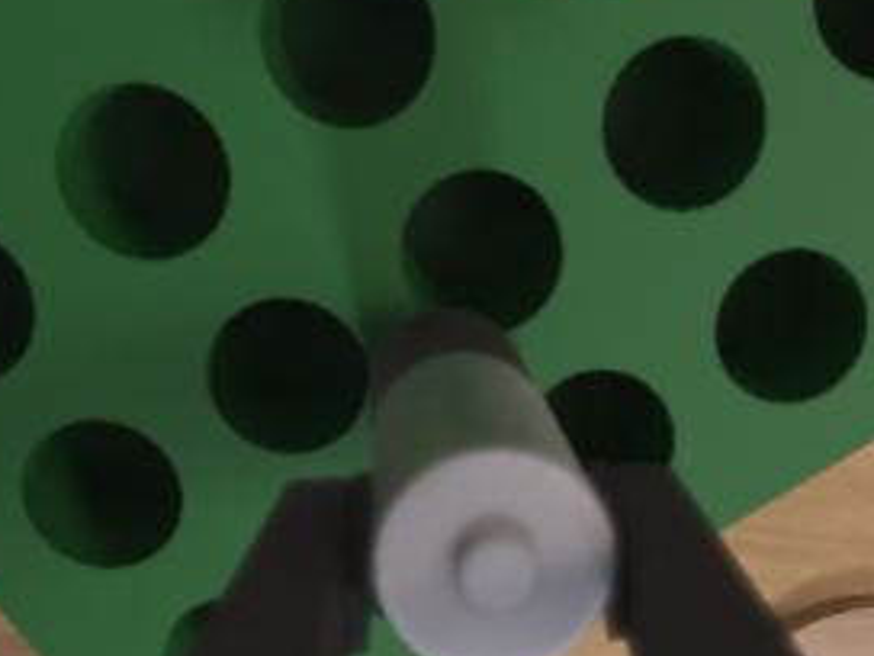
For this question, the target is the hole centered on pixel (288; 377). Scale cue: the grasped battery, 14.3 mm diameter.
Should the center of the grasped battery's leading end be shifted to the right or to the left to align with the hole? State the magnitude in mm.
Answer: left, 14.6 mm
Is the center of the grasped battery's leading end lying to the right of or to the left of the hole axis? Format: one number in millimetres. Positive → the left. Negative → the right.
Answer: -14.6
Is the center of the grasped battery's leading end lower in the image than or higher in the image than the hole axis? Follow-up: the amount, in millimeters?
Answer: lower, 0.6 mm
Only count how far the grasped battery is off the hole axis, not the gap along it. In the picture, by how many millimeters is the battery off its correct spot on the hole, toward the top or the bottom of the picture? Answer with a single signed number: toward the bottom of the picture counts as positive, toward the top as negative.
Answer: +0.6 mm
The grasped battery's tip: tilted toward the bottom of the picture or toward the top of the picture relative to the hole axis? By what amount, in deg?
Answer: down, 2°
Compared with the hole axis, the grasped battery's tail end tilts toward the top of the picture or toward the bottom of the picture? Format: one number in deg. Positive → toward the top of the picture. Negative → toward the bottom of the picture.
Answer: 2
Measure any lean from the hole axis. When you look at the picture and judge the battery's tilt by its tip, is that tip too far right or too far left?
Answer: The tip is too far left.
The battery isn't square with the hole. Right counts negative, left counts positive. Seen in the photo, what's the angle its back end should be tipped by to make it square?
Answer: 2°
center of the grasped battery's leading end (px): (447,385)
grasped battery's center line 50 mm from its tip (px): (496,569)
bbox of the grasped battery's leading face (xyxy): [369, 307, 524, 459]
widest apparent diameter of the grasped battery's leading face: 155 px
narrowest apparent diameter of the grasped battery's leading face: 152 px
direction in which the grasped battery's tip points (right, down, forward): [-0.14, -0.37, 0.92]
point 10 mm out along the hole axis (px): (278,406)
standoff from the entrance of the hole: 1.7 mm
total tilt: 3°
